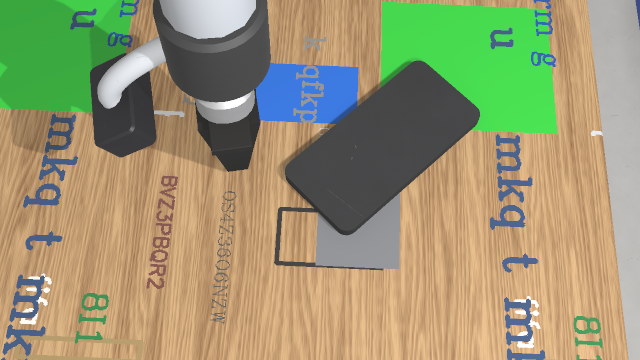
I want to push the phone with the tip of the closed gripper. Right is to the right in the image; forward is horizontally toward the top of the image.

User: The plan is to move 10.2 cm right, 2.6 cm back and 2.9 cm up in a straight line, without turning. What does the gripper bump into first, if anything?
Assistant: Nothing
